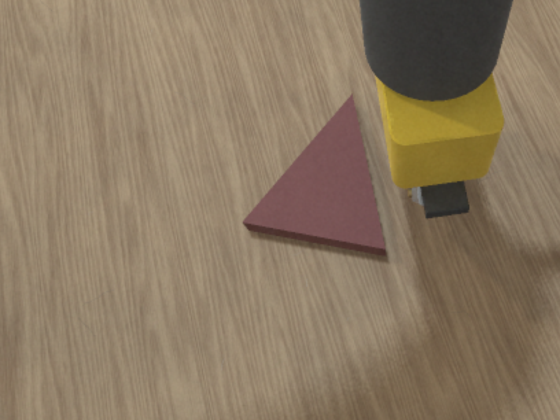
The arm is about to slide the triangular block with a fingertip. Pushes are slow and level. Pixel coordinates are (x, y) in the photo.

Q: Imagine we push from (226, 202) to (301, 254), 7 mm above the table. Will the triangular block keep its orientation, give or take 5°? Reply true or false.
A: false
